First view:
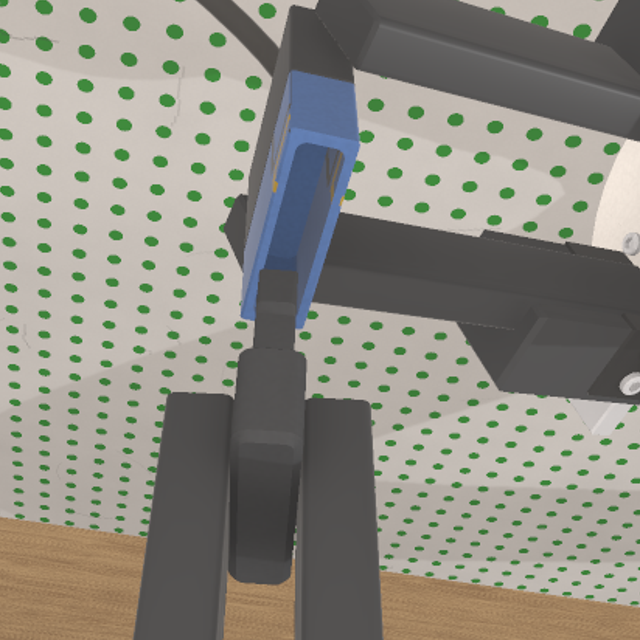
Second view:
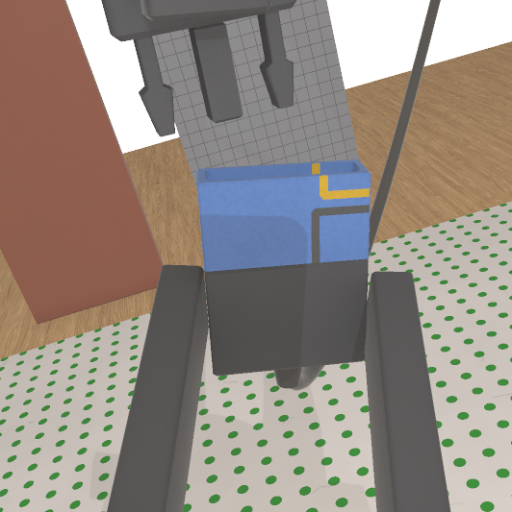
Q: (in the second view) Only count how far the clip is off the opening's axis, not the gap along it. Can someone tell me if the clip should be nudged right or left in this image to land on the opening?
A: It should be nudged right.

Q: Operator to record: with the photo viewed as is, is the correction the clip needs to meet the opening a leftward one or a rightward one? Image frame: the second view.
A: Rightward

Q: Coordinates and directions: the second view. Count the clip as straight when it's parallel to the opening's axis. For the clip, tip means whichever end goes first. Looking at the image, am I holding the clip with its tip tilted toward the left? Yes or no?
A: No

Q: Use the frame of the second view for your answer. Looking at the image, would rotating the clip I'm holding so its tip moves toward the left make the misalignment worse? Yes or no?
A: No

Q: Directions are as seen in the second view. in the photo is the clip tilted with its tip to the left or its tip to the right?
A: right
